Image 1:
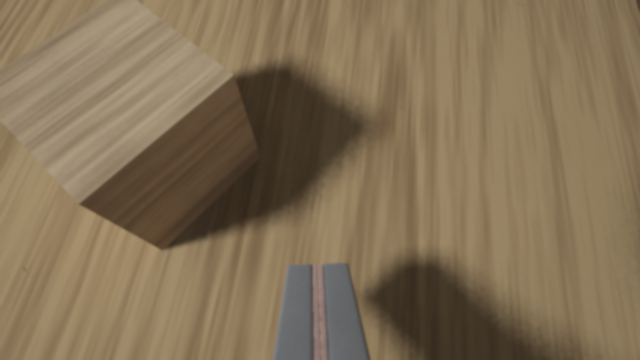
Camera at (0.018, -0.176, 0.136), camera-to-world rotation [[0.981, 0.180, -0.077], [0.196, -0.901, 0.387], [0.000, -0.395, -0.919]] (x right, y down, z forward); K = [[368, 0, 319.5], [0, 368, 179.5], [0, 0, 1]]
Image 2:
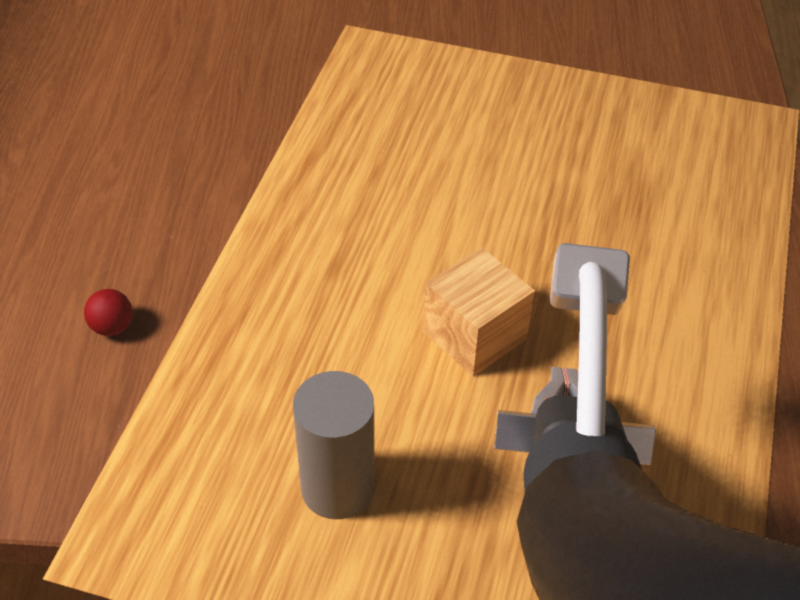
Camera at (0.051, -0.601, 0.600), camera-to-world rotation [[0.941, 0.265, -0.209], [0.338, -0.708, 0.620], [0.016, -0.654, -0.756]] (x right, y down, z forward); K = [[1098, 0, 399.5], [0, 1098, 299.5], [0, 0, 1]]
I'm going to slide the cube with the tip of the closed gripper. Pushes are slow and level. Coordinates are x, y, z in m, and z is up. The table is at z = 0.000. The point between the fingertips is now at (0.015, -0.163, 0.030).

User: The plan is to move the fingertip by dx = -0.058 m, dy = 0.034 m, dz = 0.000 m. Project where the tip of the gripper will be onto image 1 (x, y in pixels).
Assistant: (165, 146)

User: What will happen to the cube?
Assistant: It slides along with almost no turn.
